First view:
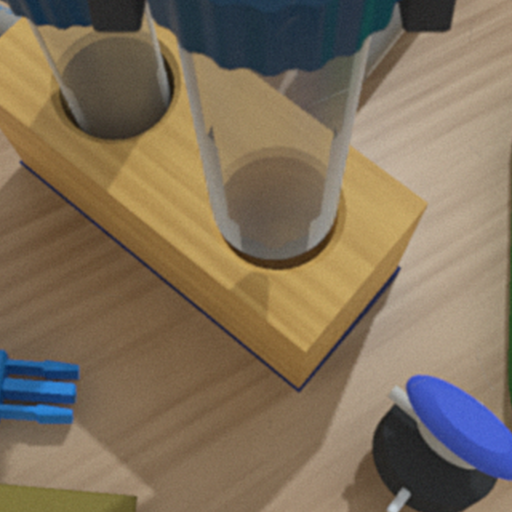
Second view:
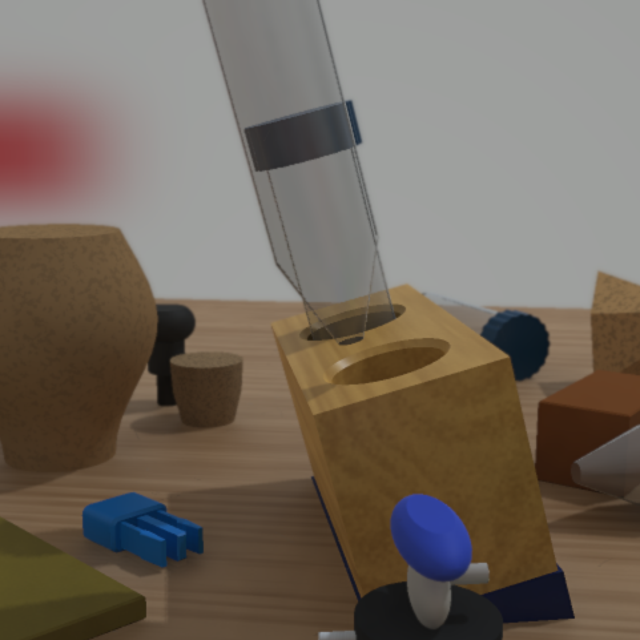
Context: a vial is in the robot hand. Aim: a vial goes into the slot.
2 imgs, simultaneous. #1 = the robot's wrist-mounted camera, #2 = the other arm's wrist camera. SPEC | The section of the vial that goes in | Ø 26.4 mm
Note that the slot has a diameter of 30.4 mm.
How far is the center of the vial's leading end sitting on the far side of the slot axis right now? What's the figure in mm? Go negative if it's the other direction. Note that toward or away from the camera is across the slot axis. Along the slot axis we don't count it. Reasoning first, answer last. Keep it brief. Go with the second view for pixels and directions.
The second view: tip at (351,341), slot at (386,360)
The first view: tip at (274,235), slot at (277,209)
Let g be the gap along the axis, d the offset away from the second view's camera, and s the offset to the right in the second view
s ≈ -7.4 mm
In the second view it looks 7.0 mm out along the axis: 0.96 g + 0.26 d = 7.0
In the first view it looks -0.7 mm across the axis (right is positive): -0.7 d + 0.71 s = -0.7
Solving: g = 9.1 mm, d = -6.5 mm
Final answer: -6.5

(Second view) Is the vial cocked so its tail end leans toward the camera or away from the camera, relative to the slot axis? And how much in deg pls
0°

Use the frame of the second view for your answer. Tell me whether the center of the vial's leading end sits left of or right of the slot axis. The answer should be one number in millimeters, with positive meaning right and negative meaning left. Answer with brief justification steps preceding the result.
Tip at (351,341), slot at (386,360)
Gap along the axis ≈ 9.1 mm
Pushed straight in, it lands at (359,374)
Its miss has a component of 28.9 px left
Scale that way ≈ 3.89 px/mm
Offset = 28.9 / 3.89 = 7.4 mm
Final answer: -7.4
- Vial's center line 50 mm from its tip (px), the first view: (273,145)
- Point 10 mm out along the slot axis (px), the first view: (277,194)
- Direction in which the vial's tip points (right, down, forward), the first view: [0.00, 0.30, 0.95]
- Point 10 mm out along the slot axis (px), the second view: (376,324)
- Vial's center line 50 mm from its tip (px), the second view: (299,145)
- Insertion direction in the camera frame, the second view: [0.25, 0.93, 0.26]
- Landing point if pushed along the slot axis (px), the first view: (274,247)

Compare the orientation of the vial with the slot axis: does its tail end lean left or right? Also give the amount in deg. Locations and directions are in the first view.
0°
